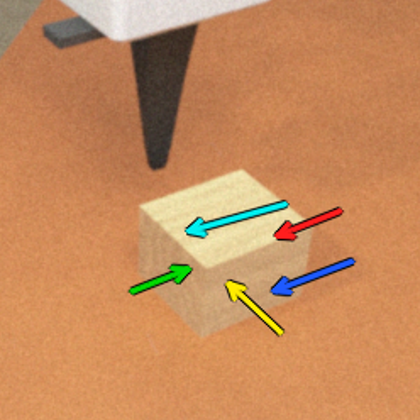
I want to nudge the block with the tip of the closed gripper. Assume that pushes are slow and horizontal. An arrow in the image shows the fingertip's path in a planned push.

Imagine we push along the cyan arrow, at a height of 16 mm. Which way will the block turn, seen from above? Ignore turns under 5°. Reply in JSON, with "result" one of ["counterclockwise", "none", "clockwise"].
{"result": "counterclockwise"}
